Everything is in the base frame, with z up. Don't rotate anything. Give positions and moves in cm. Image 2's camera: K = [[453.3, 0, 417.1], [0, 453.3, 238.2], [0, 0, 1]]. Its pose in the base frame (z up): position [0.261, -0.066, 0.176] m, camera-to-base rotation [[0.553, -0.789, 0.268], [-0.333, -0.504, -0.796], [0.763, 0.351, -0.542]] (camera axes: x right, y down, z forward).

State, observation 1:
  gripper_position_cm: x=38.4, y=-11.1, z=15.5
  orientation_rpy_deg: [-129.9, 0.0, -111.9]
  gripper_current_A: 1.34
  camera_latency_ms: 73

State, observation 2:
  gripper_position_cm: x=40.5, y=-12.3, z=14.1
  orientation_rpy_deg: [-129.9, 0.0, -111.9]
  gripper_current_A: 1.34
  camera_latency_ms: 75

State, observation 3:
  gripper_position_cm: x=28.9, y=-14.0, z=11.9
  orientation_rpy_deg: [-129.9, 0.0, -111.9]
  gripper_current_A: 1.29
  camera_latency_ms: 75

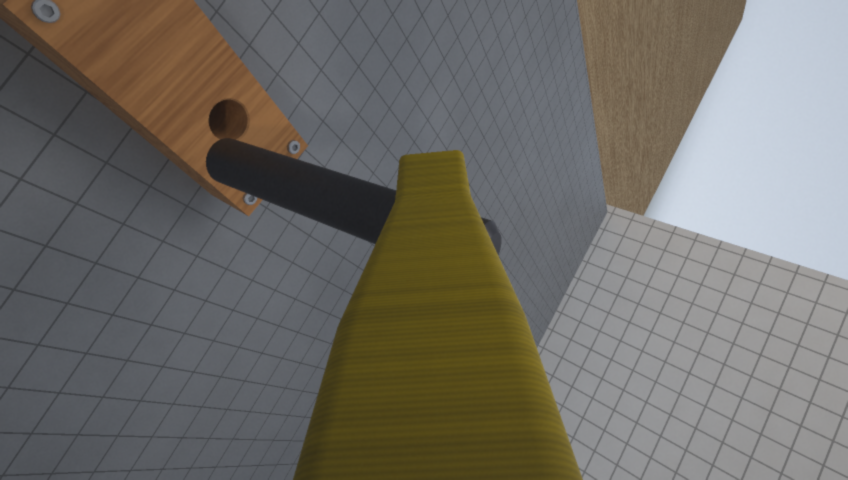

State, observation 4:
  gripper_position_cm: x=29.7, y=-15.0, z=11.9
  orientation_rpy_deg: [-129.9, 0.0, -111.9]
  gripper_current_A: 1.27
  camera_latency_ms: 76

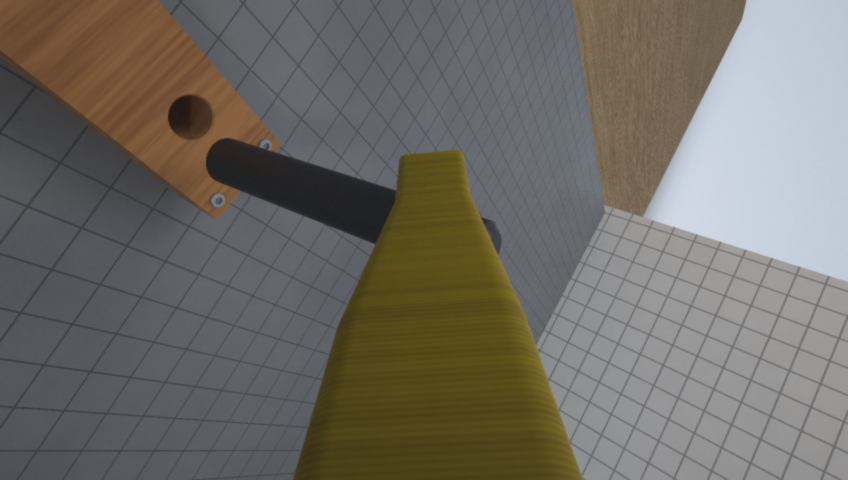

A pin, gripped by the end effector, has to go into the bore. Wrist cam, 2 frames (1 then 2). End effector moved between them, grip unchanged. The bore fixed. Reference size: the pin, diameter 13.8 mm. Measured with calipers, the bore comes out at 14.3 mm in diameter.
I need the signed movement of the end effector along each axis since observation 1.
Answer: x=-8.7, y=-3.9, z=-3.6

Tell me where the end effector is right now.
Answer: x=29.7, y=-15.0, z=11.9

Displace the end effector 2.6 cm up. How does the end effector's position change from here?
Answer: x=0.0, y=0.0, z=2.6
